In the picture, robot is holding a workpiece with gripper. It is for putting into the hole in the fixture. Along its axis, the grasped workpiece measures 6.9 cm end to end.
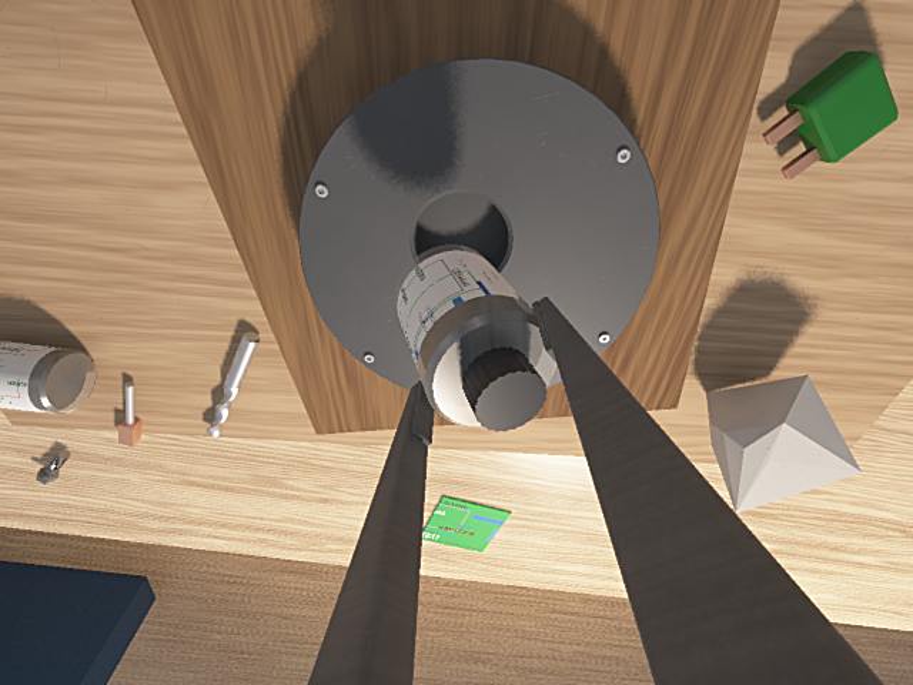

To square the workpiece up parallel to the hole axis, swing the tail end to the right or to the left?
left
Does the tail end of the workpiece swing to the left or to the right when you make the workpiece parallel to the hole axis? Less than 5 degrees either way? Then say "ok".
left
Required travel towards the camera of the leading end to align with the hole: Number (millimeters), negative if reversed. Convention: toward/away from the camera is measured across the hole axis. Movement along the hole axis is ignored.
5
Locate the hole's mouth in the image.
(461,242)
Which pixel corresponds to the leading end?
(445,293)
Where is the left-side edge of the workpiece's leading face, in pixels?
(399,297)
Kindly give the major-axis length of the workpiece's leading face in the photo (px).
94
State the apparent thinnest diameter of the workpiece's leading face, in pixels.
82
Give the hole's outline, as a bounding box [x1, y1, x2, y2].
[413, 193, 509, 286]
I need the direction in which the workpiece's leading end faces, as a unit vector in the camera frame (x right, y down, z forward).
[-0.28, -0.53, 0.80]
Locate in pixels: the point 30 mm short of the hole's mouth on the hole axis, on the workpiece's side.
(461,267)
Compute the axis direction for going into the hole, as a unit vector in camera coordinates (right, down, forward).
[0.01, -0.56, 0.83]
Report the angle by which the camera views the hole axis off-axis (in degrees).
20
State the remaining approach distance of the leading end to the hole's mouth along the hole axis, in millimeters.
45 mm
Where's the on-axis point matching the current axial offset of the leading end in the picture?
(461,283)
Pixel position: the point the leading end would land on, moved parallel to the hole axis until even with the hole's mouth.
(448,251)
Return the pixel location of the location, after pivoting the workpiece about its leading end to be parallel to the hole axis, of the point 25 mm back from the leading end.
(443,325)
